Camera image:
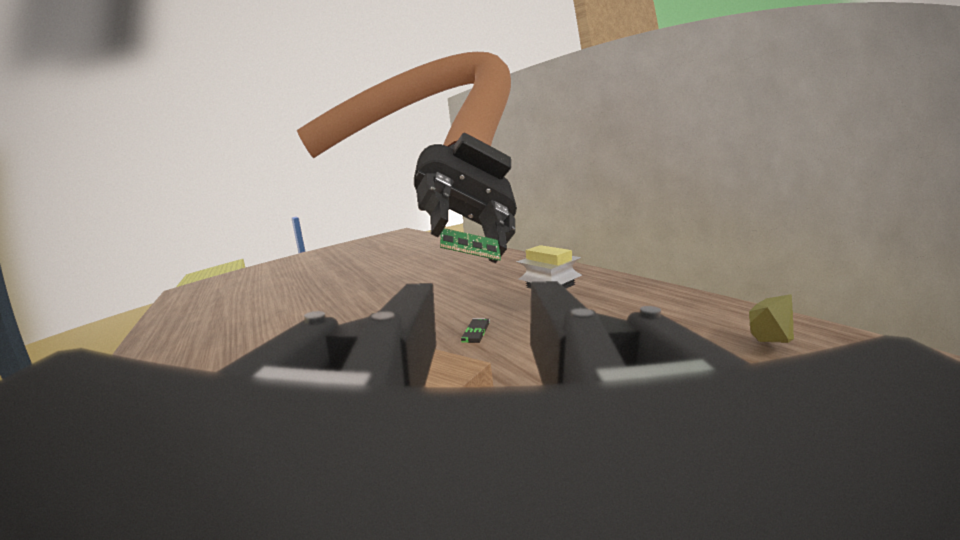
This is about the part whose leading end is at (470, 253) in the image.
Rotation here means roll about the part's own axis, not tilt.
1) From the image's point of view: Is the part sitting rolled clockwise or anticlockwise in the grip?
Anticlockwise
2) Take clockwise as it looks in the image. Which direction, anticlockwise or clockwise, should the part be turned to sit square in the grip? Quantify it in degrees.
Clockwise, 14°
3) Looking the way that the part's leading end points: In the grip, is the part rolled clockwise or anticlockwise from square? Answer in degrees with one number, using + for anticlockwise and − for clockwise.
-14
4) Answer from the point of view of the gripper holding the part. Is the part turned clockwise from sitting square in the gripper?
Yes
